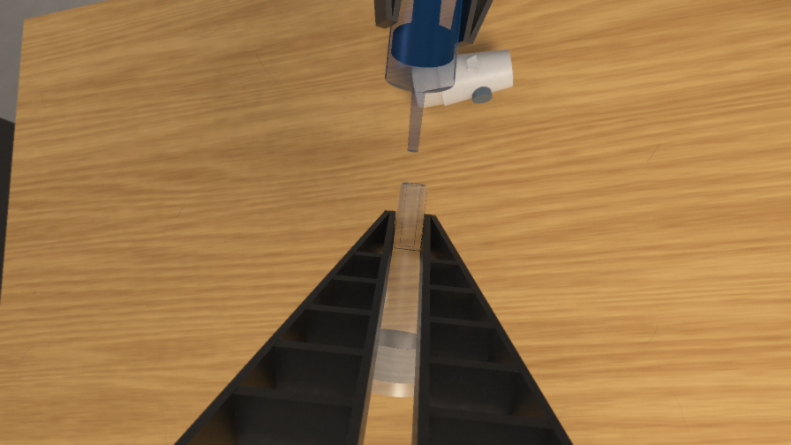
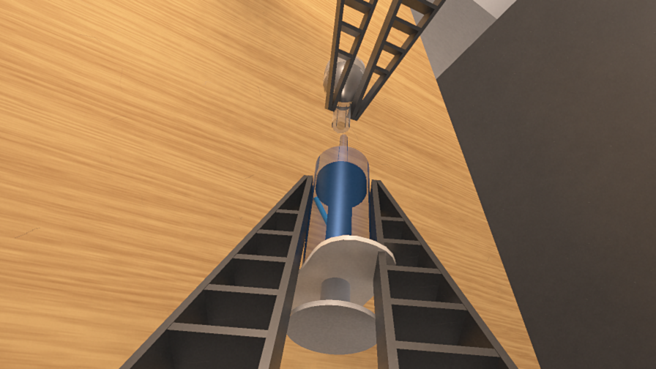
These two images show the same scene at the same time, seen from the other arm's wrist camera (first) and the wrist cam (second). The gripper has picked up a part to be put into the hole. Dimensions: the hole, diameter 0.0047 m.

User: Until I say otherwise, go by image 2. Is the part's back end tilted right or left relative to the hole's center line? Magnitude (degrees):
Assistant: 1 degree right
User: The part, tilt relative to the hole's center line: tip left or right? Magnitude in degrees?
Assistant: 1 degree left
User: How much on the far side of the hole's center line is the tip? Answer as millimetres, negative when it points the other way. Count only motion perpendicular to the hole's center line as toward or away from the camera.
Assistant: -0.2
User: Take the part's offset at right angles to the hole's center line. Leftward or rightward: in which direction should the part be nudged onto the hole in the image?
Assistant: Leftward
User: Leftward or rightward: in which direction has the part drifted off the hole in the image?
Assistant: Rightward
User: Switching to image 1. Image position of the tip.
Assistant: (412, 151)
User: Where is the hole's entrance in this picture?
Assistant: (414, 184)
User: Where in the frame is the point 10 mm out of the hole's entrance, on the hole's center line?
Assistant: (417, 154)
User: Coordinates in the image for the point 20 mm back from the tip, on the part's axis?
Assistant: (418, 90)
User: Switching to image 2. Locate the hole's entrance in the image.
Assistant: (340, 125)
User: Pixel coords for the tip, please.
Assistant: (343, 137)
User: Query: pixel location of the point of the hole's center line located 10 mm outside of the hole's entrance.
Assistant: (339, 136)
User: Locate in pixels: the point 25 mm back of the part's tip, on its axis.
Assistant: (342, 170)
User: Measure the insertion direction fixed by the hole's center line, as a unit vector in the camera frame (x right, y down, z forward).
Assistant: [0.07, -0.63, 0.77]
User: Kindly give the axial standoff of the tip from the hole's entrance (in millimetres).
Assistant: 10.6
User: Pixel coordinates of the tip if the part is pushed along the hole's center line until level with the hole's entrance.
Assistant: (344, 125)
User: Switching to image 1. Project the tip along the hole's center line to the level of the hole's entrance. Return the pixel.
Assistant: (408, 183)
